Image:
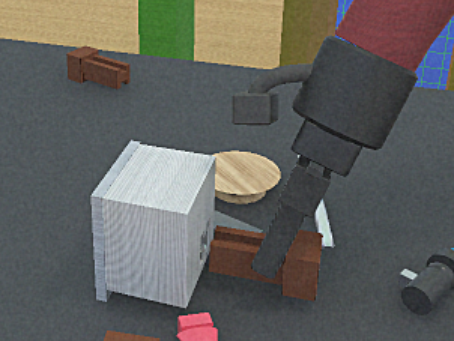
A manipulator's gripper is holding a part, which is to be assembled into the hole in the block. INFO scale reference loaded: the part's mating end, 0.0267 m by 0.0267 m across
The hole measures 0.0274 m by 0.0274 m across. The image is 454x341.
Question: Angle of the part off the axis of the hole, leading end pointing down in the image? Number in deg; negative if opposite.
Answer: 1
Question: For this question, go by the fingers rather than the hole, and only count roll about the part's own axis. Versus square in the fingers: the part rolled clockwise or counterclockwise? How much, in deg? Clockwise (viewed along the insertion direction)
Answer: counterclockwise, 22°
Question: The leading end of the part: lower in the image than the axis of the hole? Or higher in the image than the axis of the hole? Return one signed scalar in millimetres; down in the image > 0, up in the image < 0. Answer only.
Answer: 3.3
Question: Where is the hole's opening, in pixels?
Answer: [204, 242]
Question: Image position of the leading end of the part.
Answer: [212, 248]
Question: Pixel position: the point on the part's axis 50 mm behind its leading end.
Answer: [274, 259]
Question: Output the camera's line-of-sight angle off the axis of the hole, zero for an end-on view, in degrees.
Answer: 79°
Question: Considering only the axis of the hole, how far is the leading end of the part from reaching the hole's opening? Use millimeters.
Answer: 7.4 mm
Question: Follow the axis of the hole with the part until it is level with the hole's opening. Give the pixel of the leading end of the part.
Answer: [204, 246]
